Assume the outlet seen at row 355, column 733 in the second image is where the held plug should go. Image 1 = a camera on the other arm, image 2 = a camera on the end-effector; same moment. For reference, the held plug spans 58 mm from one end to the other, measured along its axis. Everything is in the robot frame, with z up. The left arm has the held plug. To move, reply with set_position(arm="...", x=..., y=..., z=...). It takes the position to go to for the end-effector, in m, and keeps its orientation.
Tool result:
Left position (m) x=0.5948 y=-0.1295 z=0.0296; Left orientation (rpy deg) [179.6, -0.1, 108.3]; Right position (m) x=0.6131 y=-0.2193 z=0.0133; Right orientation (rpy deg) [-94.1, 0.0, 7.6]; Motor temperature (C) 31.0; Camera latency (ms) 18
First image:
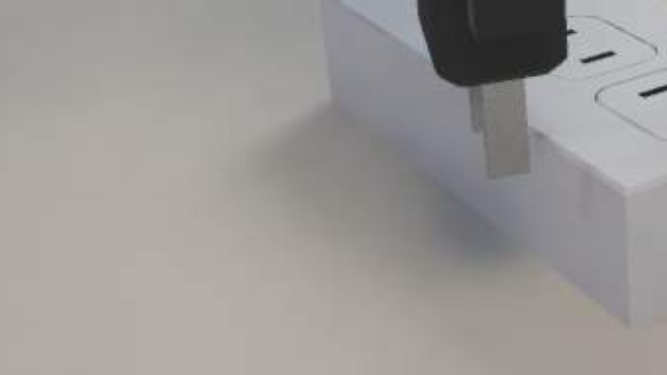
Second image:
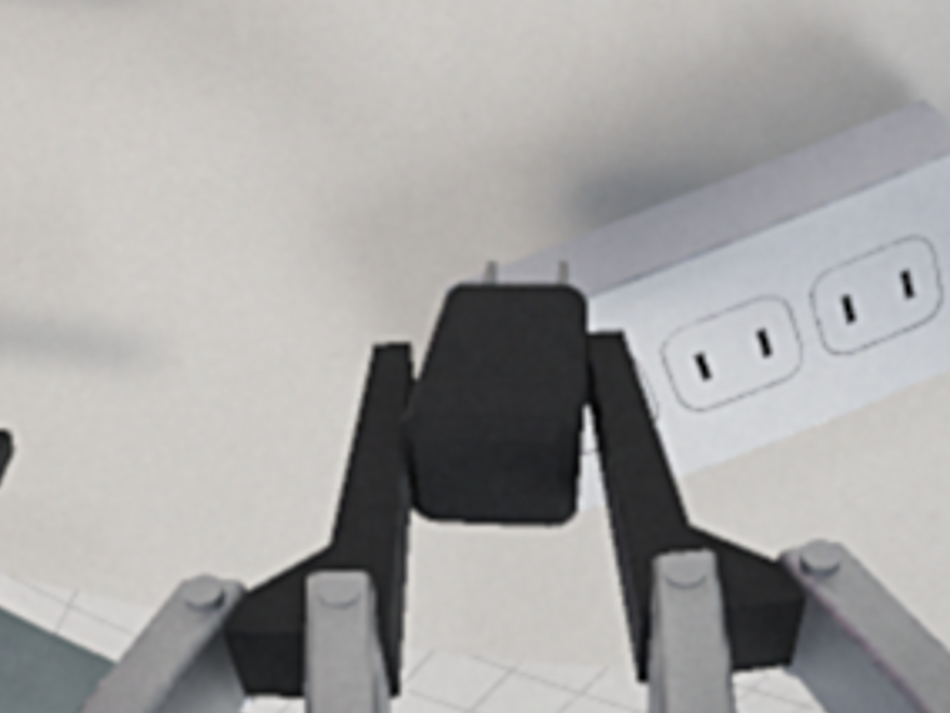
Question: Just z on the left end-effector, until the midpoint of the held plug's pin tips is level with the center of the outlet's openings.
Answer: set_position(arm="left", x=0.5948, y=-0.1295, z=0.0284)
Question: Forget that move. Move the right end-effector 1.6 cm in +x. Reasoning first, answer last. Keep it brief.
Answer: Now at x=0.6131 y=-0.2193 z=0.0133
Move by x=0.0160 y=0.0000 z=0.0000
x: 0.6131 + 0.0160 = 0.6291
y: -0.2193 + 0.0000 = -0.2193
z: 0.0133 + 0.0000 = 0.0133
Answer: set_position(arm="right", x=0.6291, y=-0.2193, z=0.0133)
